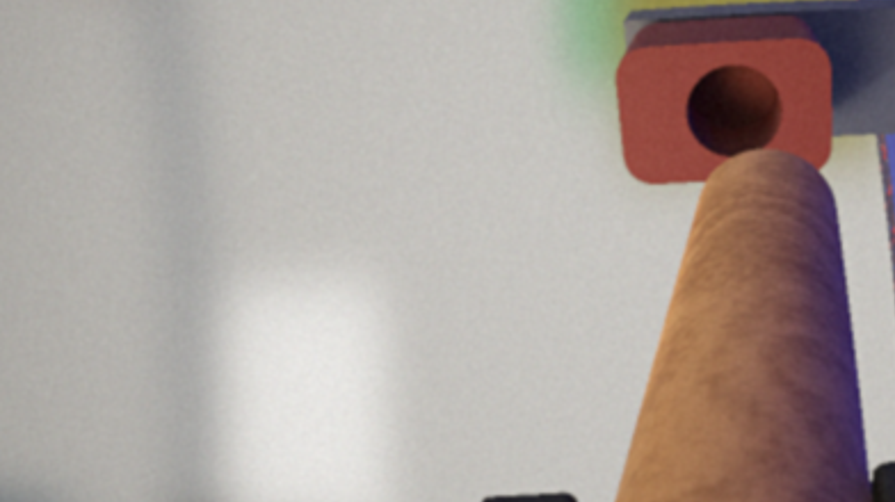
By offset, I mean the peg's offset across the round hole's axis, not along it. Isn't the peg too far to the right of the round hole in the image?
Yes
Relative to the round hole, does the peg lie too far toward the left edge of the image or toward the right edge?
It lies too far toward the right edge.
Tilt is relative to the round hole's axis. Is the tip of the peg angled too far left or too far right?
Too far right
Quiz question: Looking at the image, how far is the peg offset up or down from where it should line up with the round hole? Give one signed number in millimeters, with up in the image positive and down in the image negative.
+3 mm
